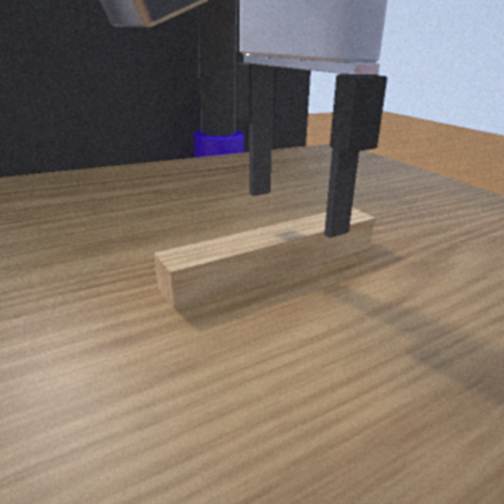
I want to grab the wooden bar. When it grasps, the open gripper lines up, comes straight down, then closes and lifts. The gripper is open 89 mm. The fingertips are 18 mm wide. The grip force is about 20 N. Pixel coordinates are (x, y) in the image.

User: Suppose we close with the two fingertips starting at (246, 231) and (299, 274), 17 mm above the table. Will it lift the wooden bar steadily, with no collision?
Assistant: Yes
